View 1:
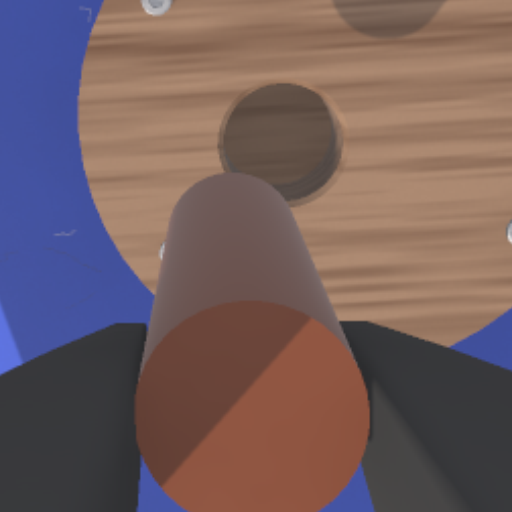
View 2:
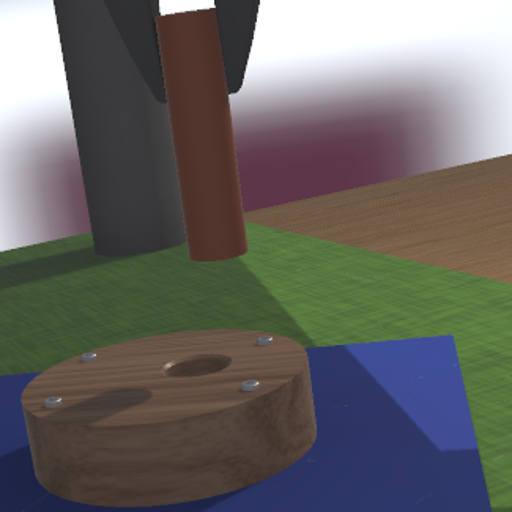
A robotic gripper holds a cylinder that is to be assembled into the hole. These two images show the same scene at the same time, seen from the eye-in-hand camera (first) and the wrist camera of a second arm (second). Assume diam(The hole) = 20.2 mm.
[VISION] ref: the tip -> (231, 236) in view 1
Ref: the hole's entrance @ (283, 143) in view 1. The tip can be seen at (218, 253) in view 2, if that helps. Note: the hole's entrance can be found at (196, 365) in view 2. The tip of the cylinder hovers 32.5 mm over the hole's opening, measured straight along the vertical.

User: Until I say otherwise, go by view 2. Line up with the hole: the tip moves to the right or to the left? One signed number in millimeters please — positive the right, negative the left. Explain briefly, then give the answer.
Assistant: Tip at (218, 253), hole at (196, 365)
Gap along the axis ≈ 32.5 mm
Pushed straight in, it lands at (232, 354)
Its miss has a component of 37.5 px to the right
Scale that way ≈ 3.24 px/mm
Offset = 37.5 / 3.24 = 11.6 mm
Answer: -11.6
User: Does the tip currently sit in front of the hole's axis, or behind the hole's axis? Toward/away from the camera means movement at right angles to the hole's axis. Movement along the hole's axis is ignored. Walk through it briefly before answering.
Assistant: Tip at (218, 253), hole at (196, 365)
Gap along the axis ≈ 32.5 mm
Pushed straight in, it lands at (232, 354)
Its miss has a component of 5.4 px away from the viewer
Scale that way ≈ 0.95 px/mm
Offset = 5.4 / 0.95 = 5.7 mm
Answer: Behind
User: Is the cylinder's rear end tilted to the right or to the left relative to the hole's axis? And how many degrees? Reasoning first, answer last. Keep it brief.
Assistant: Tip at (218, 253)
50 mm back along its center line: (196, 89)
If it were straight, that would be at (195, 88)
The difference has a component of 1.1 px to the right
At about 3.41 px/mm, that's 1.1 / 3.41 = 0.3 mm
Its rear end leans asin(0.3 / 50) = 0° that way
Answer: 0°
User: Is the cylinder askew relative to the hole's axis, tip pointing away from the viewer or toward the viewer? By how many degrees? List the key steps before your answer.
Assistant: If it were straight, the cylinder would be seen about 78° from end-on
It's seen about 76° from end-on
Its rear end leans 78 - 76 = 2° toward the viewer, so its tip points away from the viewer
Answer: Away, 2°
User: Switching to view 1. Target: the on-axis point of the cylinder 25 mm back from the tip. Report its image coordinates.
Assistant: (236, 277)
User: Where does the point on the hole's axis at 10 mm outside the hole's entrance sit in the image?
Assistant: (288, 152)
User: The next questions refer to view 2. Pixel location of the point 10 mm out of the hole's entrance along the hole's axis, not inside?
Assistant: (191, 334)
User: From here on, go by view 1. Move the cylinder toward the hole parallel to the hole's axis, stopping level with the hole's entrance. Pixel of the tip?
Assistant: (224, 192)
